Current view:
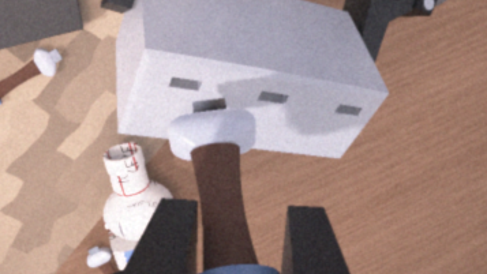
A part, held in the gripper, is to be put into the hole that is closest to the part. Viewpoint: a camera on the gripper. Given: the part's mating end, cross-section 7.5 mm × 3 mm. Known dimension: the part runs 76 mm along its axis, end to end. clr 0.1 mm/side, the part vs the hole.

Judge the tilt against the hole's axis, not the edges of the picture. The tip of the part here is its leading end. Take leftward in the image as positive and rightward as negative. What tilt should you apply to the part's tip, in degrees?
3°
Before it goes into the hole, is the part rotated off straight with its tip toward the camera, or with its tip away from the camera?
It's rotated with its tip away from the camera.
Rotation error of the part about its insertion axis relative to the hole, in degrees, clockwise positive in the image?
-23
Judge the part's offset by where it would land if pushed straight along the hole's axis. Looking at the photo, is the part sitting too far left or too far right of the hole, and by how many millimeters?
Too far right, 5 mm
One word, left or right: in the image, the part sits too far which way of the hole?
right
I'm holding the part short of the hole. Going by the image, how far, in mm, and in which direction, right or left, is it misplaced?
5 mm, right
